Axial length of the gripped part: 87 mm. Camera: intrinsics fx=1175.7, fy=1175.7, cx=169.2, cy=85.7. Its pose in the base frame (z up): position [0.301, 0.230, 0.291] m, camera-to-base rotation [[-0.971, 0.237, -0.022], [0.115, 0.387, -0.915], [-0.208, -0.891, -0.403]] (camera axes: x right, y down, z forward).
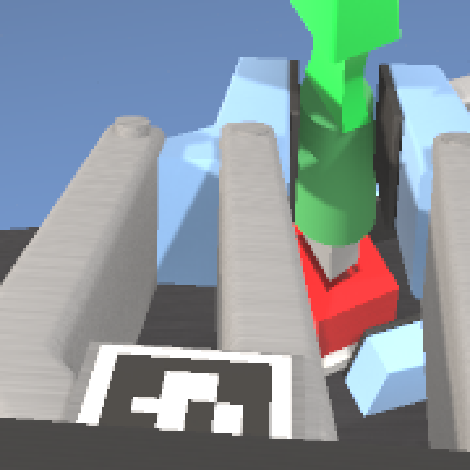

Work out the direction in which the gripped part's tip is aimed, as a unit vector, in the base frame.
[0.04, -0.47, -0.88]
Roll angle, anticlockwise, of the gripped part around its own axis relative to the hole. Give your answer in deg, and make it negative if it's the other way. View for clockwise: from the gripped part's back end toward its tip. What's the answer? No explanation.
0
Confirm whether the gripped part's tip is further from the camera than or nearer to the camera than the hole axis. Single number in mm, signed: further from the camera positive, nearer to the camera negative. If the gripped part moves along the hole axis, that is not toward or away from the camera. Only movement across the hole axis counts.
+0.1
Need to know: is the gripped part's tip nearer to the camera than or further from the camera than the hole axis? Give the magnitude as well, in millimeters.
0.1 mm further
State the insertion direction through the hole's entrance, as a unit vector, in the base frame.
[0.04, -0.48, -0.88]
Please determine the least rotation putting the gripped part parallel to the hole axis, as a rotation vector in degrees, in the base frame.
[0, 0, 0]
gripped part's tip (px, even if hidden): (330, 248)
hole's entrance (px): (329, 254)
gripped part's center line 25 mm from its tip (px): (333, 176)
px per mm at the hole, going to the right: 5.3
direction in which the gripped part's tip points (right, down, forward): [0.09, 0.61, 0.79]
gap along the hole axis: 2.0 mm
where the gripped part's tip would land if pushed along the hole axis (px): (329, 254)
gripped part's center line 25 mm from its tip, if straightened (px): (332, 176)
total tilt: 0 degrees
